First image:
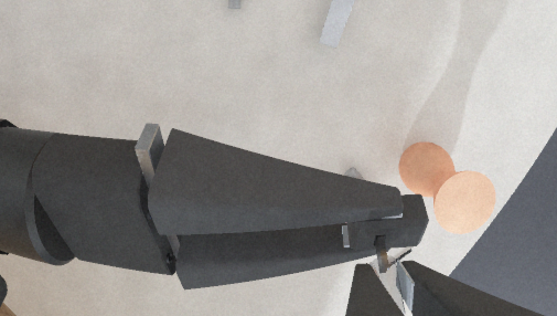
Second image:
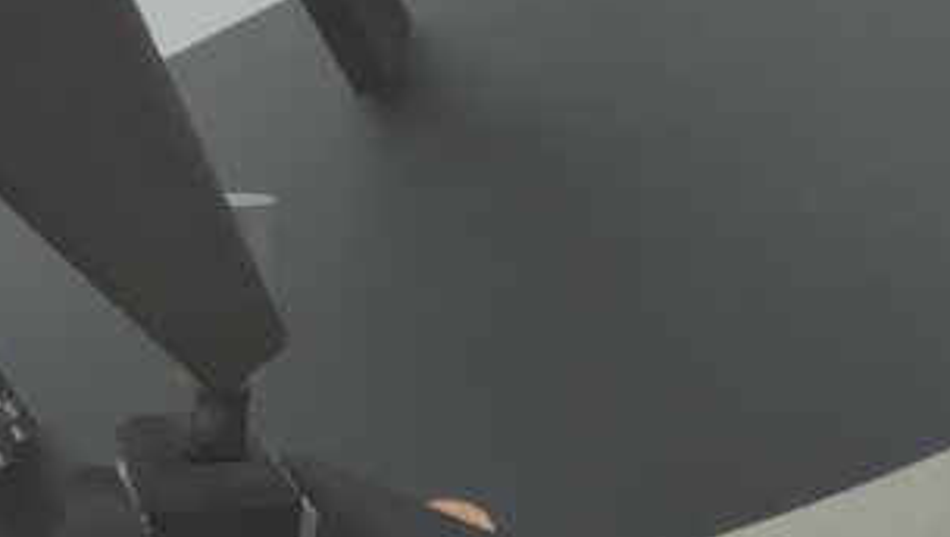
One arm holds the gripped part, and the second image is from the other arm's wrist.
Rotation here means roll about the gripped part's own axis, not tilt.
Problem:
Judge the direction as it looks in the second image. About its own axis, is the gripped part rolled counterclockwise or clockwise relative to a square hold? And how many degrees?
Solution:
0°
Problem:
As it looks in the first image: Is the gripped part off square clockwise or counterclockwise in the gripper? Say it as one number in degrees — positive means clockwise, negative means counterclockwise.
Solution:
0
